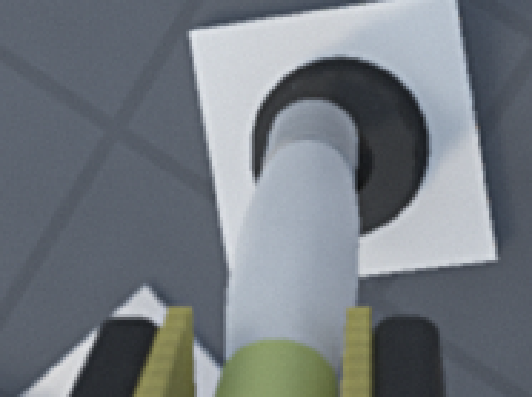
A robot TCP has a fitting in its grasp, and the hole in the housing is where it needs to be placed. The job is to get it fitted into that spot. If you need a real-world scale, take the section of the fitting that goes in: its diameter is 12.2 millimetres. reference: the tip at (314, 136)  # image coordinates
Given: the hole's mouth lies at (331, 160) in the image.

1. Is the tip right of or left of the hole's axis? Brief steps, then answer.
Tip at (314, 136), hole at (331, 160)
Gap along the axis ≈ 8.0 mm
Pushed straight in, it lands at (322, 126)
Its miss has a component of 9.2 px left
Scale that way ≈ 6.59 px/mm
Offset = 9.2 / 6.59 = 1.4 mm
So: left

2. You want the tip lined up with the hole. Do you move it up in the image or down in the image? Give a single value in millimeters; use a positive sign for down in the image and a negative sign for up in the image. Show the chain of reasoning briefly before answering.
Tip at (314, 136), hole at (331, 160)
Gap along the axis ≈ 8.0 mm
Pushed straight in, it lands at (322, 126)
Its miss has a component of 34.5 px up in the image
Scale that way ≈ 6.57 px/mm
Offset = 34.5 / 6.57 = 5.3 mm
So: 5.3

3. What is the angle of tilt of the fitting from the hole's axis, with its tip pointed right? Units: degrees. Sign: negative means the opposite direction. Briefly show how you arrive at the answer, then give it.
Tip at (314, 136)
50 mm back along its center line: (279, 382)
If it were straight, that would be at (233, 241)
The difference has a component of 40.5 px right
At about 10.45 px/mm, that's 40.5 / 10.45 = 3.9 mm
Its tail end leans asin(3.9 / 50) = 4° that way, so its tip points left
So: -4

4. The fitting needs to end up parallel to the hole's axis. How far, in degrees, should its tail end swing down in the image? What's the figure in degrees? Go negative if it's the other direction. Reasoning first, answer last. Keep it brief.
Tip at (314, 136)
50 mm back along its center line: (279, 382)
If it were straight, that would be at (233, 241)
The difference has a component of 147.8 px down in the image
At about 10.4 px/mm, that's 147.8 / 10.4 = 14.2 mm
Its tail end leans asin(14.2 / 50) = 16° that way, so its tip points up in the image
So: -16

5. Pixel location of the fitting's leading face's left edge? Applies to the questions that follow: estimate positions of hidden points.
(273, 136)

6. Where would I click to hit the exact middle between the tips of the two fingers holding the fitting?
(272, 383)

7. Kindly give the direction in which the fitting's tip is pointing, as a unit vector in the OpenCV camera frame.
[0.03, -0.34, 0.94]
